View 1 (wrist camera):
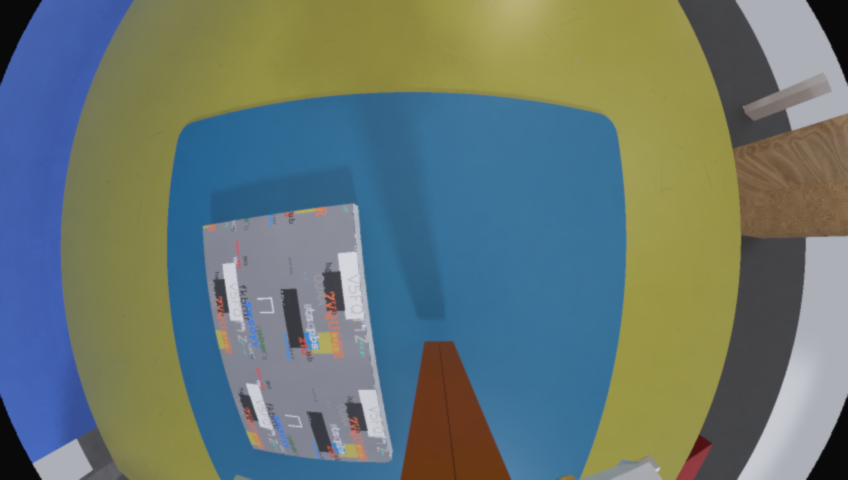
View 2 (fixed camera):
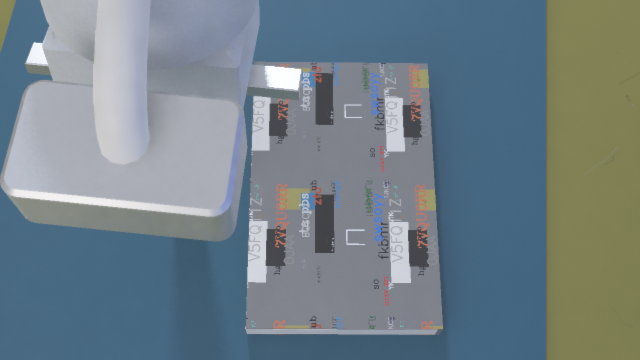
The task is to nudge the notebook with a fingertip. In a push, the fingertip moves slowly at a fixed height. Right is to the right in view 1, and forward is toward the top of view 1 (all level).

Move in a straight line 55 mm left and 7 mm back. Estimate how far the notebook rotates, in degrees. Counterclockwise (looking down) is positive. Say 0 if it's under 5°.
0

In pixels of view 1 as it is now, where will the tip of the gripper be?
(318, 354)
